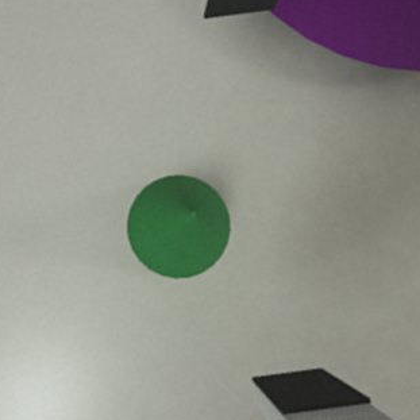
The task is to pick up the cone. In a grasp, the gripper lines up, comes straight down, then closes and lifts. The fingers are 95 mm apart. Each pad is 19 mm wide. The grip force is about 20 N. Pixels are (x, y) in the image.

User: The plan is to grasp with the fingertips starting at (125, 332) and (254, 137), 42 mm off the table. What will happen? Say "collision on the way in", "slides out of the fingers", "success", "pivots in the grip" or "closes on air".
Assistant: success
